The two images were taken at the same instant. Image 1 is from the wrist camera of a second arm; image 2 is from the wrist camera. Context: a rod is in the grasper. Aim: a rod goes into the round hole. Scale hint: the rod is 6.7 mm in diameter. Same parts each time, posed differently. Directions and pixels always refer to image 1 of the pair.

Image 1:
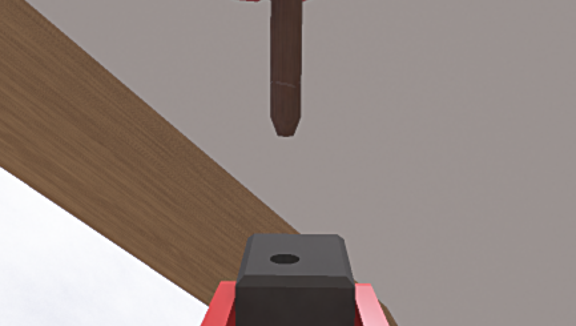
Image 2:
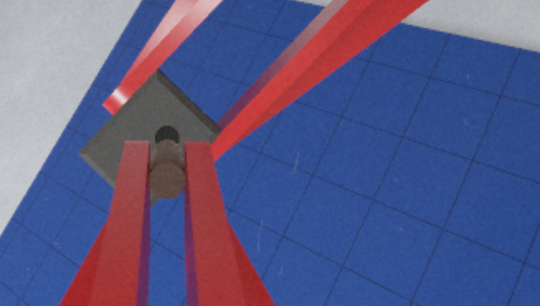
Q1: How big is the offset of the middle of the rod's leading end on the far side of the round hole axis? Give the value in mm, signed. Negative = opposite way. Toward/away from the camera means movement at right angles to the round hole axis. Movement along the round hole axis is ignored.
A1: 0

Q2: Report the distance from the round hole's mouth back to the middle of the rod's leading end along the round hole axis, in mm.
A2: 28

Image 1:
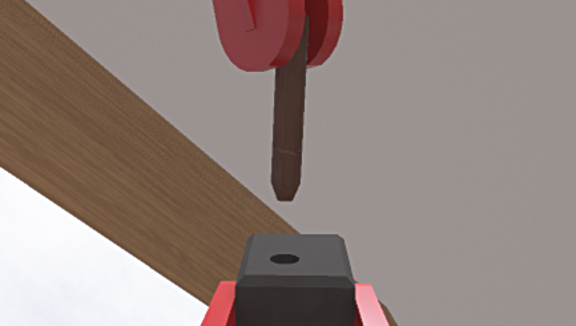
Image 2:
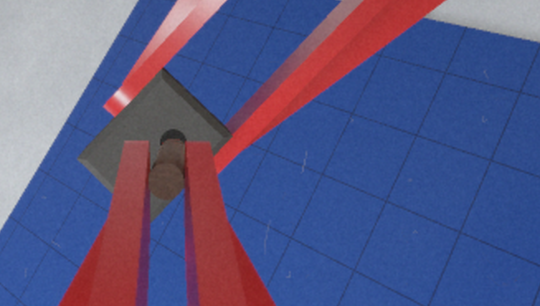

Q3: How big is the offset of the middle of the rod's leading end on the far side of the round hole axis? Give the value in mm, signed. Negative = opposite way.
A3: 0

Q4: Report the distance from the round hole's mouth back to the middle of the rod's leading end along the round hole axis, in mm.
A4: 14

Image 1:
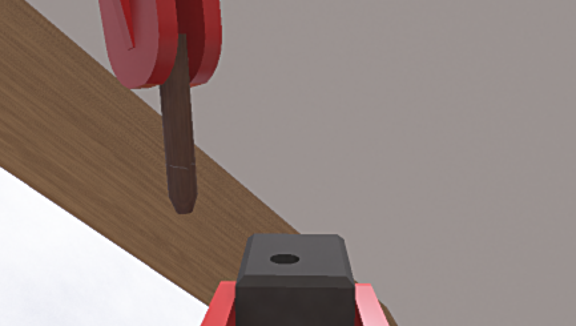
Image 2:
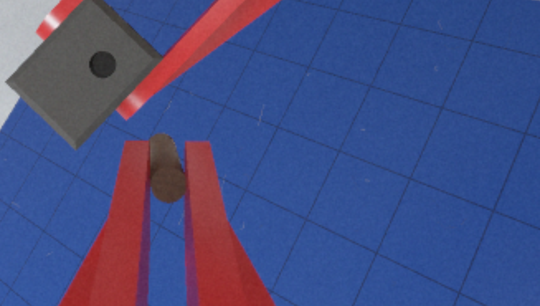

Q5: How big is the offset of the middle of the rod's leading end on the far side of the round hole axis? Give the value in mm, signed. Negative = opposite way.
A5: 6

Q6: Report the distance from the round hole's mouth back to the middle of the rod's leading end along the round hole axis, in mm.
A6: 10

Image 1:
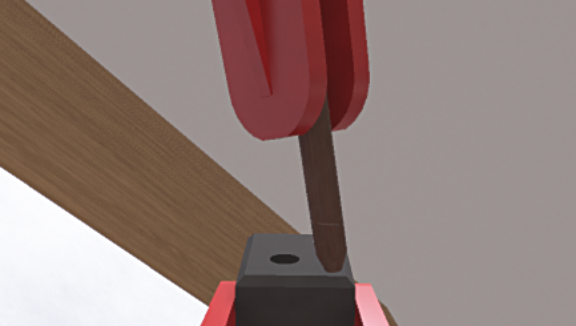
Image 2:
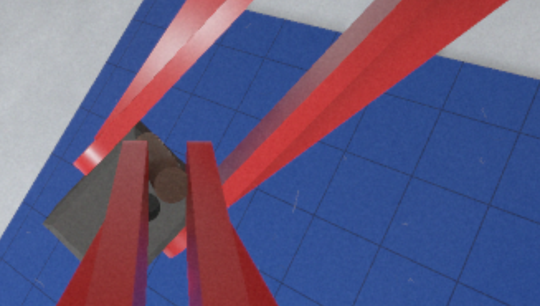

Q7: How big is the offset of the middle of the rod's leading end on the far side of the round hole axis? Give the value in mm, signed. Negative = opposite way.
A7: -11

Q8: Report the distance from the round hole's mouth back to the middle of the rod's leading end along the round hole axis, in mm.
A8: 2

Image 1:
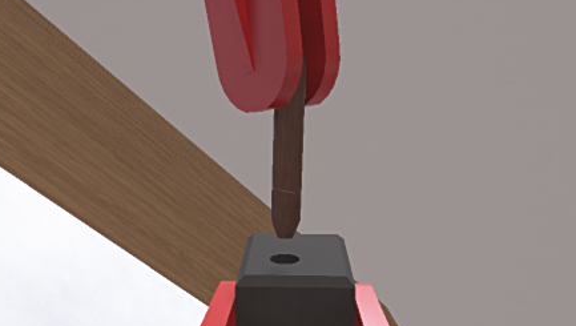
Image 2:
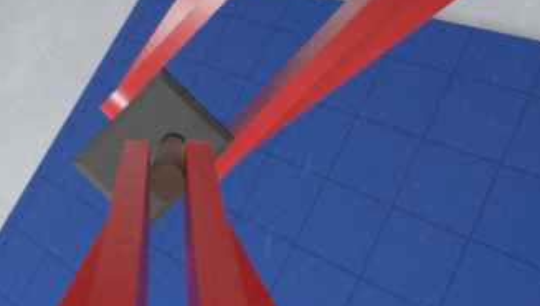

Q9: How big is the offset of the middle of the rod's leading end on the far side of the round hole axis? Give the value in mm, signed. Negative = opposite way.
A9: 0

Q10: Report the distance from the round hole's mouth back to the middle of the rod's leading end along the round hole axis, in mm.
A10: 5
